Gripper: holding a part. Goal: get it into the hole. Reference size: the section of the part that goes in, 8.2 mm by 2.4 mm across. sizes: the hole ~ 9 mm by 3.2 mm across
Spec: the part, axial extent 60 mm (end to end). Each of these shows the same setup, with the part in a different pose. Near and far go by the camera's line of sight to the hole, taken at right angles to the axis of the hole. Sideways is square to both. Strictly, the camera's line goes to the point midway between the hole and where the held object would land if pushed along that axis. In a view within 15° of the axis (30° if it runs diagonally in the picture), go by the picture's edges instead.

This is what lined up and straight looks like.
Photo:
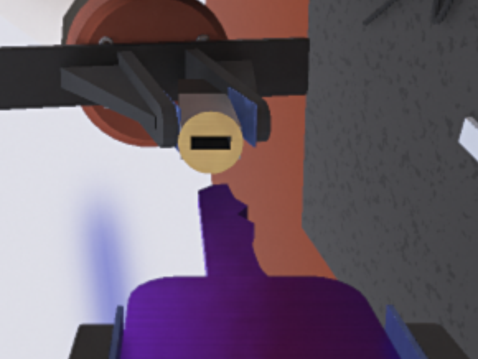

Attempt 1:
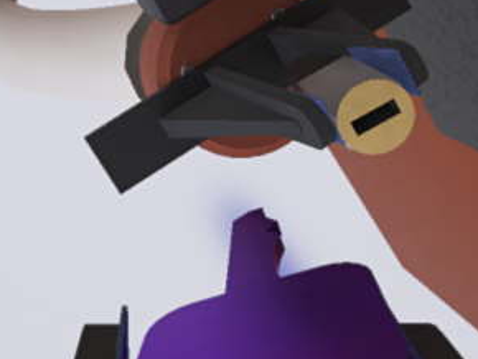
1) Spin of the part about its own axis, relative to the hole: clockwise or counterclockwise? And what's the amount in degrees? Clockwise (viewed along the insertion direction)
Clockwise, 10°
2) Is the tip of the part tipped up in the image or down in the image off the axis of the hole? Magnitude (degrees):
Down, 6°
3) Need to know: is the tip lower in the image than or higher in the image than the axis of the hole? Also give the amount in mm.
Lower, 15.2 mm
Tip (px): (257, 215)
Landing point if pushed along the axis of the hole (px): (251, 195)

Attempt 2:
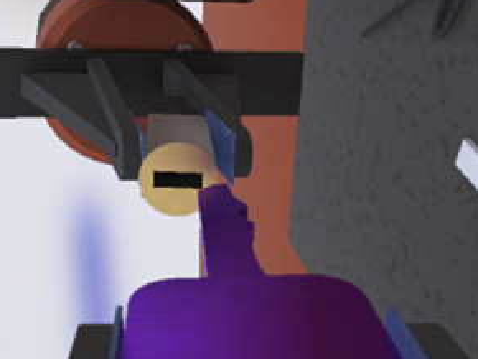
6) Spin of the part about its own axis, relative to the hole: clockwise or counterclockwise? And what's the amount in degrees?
Counterclockwise, 4°
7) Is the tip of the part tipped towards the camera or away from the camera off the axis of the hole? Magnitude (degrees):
0°
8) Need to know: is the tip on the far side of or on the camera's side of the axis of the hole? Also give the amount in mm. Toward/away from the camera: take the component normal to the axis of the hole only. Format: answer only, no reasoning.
Far side, 1.0 mm
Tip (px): (220, 190)
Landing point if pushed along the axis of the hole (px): (218, 180)

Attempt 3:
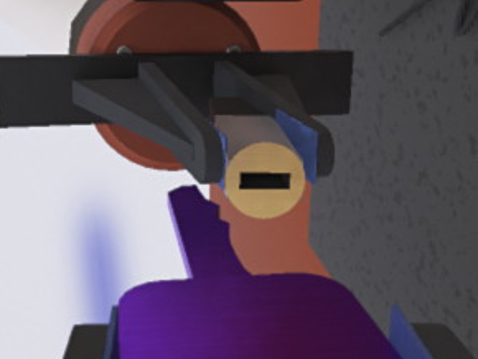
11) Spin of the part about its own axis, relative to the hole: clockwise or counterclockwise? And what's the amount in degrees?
Counterclockwise, 1°
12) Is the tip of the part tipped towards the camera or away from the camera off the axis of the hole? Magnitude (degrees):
Towards, 2°
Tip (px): (189, 191)
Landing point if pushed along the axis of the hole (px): (188, 185)

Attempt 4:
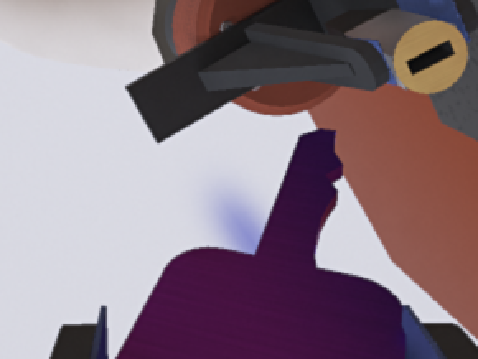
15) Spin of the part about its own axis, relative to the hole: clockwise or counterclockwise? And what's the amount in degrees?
Clockwise, 28°
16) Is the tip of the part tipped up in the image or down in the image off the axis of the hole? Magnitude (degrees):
Up, 13°
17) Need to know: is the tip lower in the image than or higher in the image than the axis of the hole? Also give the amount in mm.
Lower, 9.1 mm
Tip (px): (327, 135)
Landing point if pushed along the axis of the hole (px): (301, 103)

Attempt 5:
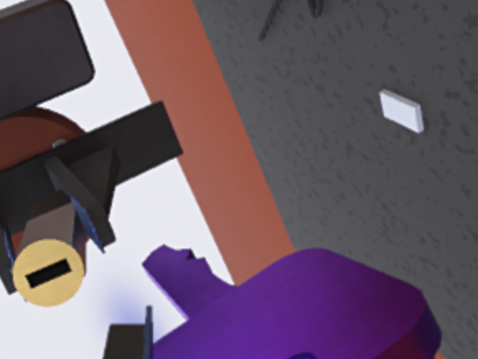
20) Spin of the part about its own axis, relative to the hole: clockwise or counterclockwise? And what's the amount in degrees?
Counterclockwise, 6°
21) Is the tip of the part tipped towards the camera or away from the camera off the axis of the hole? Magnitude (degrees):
Away, 7°
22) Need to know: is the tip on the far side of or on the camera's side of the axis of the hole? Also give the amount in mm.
Camera's side, 9.9 mm
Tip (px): (161, 253)
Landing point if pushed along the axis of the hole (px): (150, 219)

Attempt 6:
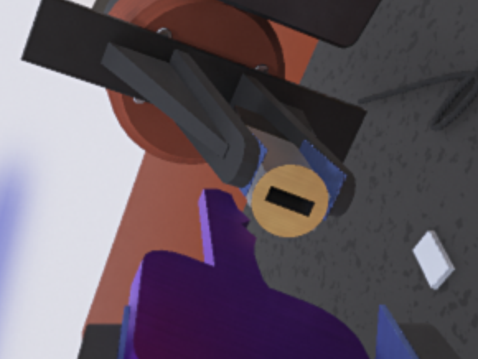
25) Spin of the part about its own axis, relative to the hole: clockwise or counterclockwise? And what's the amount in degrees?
Clockwise, 1°
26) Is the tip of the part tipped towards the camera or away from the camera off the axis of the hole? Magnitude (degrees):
Away, 1°
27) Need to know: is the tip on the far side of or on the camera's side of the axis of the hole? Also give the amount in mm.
Camera's side, 7.6 mm
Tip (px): (222, 197)
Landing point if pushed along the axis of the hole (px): (219, 184)

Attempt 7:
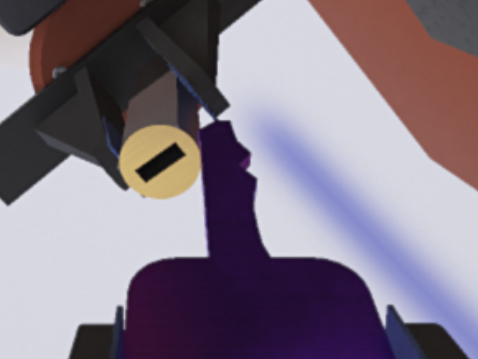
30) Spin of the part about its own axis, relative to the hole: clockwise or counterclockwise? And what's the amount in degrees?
Clockwise, 37°
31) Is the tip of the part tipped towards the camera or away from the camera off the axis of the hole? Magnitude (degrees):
Towards, 8°
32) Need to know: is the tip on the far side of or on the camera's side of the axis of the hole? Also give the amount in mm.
Camera's side, 6.8 mm
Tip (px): (222, 126)
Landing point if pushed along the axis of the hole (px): (222, 122)
